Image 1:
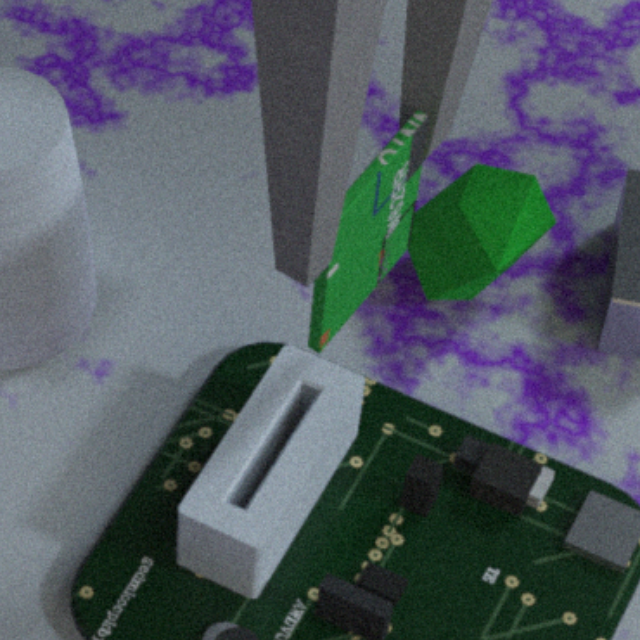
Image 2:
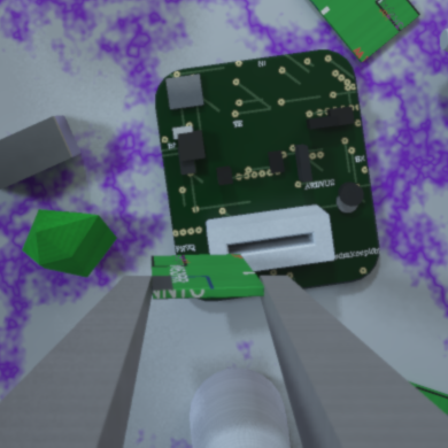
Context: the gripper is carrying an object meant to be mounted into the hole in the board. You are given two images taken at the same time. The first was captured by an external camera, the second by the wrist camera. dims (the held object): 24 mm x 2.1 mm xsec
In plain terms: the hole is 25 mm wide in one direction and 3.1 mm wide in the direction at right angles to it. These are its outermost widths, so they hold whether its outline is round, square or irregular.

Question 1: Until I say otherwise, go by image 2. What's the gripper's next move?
Tilt the object's tail end 5° left and 2° toward the bottom of the picture, pivoting on its leading end. Twist it 8° counterclockwise, as seen from its tail end. Shift the object 0.022 m right and 0.001 m toward the top of the picture. Then slide it straight in.
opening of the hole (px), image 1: [273, 442]
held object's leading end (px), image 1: [359, 296]
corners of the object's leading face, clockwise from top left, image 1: [397, 240], [409, 247], [319, 354], [307, 347]
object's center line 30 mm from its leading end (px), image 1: [374, 176]
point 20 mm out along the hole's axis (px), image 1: [282, 360]
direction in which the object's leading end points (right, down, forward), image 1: [0.02, 0.56, 0.83]
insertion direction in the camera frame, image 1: [0.00, 0.63, 0.77]
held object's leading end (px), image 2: [196, 258]
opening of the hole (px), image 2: [270, 244]
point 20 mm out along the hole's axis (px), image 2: [281, 263]
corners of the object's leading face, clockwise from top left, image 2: [151, 255], [240, 253], [240, 261], [151, 263]
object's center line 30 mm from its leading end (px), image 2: [208, 290]
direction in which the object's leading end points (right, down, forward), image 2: [-0.09, 0.04, 1.00]
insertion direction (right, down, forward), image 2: [0.00, 0.00, 1.00]
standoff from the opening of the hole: 0.013 m
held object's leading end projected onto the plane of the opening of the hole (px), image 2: [195, 246]
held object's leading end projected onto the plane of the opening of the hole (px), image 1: [351, 349]
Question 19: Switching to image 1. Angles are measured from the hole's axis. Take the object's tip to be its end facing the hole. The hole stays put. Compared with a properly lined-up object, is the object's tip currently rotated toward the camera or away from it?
The tip is rotated 5° away from the camera.
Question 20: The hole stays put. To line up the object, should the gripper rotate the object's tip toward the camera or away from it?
Rotate the tip 5° toward the camera.
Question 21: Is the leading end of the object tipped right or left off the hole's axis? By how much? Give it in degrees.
0°
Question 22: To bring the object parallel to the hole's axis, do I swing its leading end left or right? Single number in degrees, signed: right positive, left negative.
0
